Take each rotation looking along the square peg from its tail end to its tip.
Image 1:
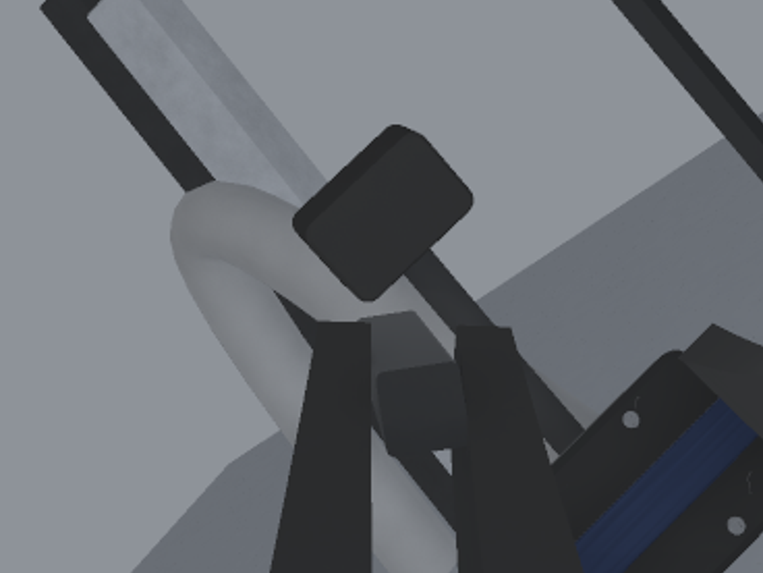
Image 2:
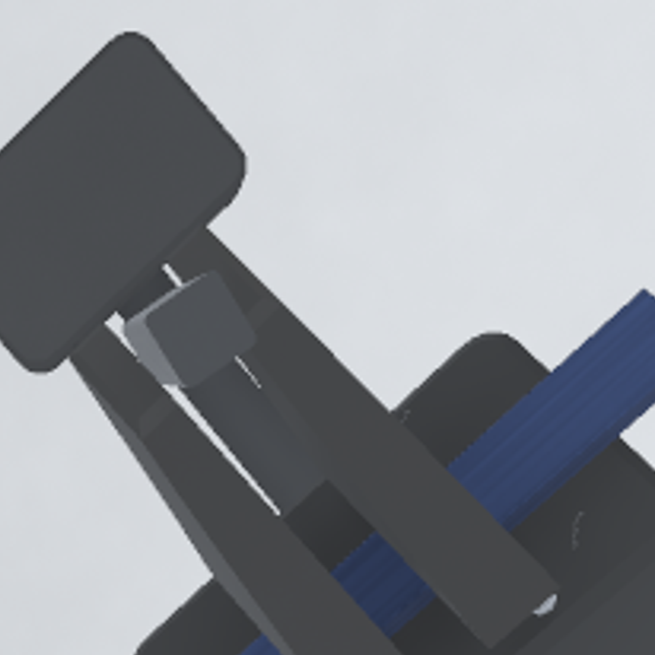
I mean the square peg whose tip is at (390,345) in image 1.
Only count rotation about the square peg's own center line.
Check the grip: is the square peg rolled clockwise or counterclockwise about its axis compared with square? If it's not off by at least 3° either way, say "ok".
counterclockwise

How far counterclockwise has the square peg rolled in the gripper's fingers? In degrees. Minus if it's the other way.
10
